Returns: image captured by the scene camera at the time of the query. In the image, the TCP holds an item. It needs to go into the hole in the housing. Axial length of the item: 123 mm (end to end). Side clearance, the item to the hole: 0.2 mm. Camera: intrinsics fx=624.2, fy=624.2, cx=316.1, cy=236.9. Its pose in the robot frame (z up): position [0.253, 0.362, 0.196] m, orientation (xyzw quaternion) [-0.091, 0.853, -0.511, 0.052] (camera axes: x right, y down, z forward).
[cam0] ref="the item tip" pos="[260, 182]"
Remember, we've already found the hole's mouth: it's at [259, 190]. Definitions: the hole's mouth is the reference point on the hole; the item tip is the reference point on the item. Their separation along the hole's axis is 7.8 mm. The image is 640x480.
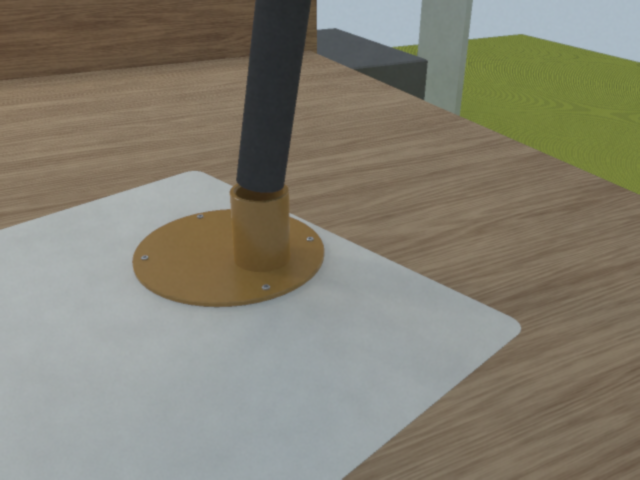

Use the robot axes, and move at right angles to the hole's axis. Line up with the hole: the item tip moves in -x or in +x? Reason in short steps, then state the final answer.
Move right ≈ -0.6 mm, along [-0.95, -0.30, 0.00]
Move away from the camera ≈ 7.3 mm, along [0.30, -0.95, 0.00]
x: -0.6 × -0.95 + 7.3 × 0.3 = 2.8 mm
Answer: +x
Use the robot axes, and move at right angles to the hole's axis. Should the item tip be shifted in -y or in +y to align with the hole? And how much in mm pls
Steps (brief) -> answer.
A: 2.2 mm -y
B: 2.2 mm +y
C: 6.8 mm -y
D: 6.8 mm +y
Move right ≈ -0.6 mm, along [-0.95, -0.30, 0.00]
Move away from the camera ≈ 7.3 mm, along [0.30, -0.95, 0.00]
y: -0.6 × -0.3 + 7.3 × -0.95 = -6.8 mm
Answer: C
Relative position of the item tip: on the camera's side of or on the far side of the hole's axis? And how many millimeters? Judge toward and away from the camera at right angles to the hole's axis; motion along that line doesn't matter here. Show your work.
Tip at [260, 182], hole at [259, 190]
Gap along the axis ≈ 7.8 mm
Pushed straight in, it lands at [260, 195]
Its miss has a component of 5.2 px towards the camera
Scale that way ≈ 0.71 px/mm
Offset = 5.2 / 0.71 = 7.3 mm
Answer: 7.3 mm to the camera's side
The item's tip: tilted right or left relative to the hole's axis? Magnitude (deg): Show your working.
Tip at [260, 182]
50 mm back along its center line: [271, 95]
If it were straight, that would be at [256, 94]
The difference has a component of 14.6 px right
At about 1.9 px/mm, that's 14.6 / 1.9 = 7.7 mm
Its rear end leans asin(7.7 / 50) = 9° that way, so its tip points left
Answer: 9° left
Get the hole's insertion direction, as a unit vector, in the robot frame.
[0.00, 0.00, -1.00]
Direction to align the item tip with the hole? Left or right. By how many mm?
0.6 mm left
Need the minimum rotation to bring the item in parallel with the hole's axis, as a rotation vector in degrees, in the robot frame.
[-3, 8, 0]
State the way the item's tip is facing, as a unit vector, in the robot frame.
[0.15, 0.04, -0.99]
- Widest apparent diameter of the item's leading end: 48 px
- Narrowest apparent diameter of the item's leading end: 19 px
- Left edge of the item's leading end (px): [236, 179]
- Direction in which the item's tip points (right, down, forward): [-0.16, 0.88, 0.45]
